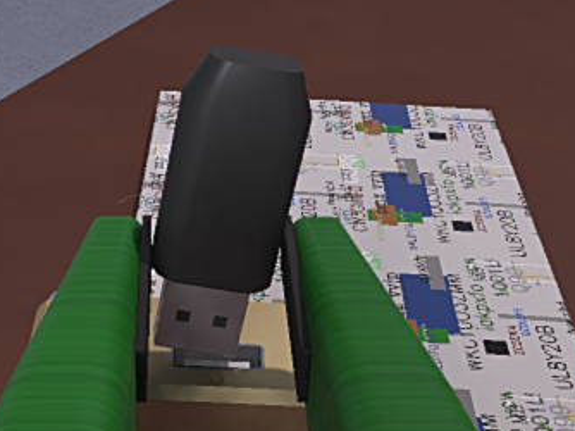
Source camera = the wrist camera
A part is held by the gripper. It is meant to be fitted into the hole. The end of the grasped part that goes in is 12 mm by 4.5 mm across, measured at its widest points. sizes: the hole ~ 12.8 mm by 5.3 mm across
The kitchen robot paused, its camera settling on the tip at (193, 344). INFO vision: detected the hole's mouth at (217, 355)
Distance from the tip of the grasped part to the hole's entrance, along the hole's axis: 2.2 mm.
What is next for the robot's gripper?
Tilt the part's rear end 8° to the left and 6° toward the viewer, pivoting on its tip. Move the part 4 mm to the right and 1 mm away from the viewer. Then push it straight in.
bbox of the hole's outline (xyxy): [172, 342, 261, 368]
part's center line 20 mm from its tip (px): (220, 221)
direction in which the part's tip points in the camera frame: [-0.18, 0.88, 0.44]
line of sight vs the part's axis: 59°
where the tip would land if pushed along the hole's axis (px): (193, 356)
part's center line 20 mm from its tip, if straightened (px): (199, 225)
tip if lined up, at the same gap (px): (218, 343)
